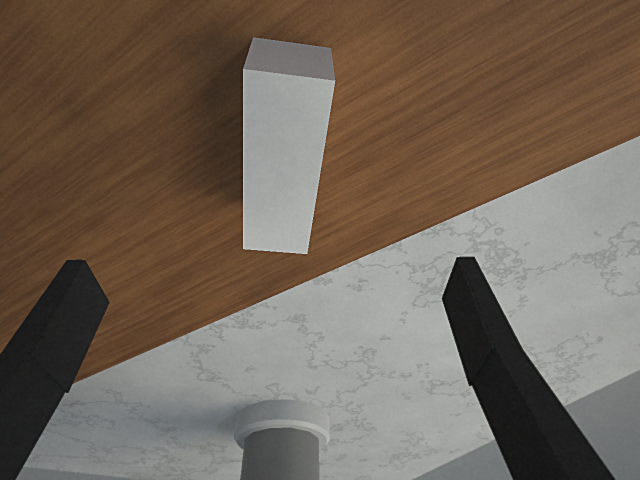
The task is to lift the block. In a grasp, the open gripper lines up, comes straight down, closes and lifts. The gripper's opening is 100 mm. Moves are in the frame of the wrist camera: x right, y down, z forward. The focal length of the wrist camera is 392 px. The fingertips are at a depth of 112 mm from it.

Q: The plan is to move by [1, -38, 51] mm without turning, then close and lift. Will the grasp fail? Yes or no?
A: No
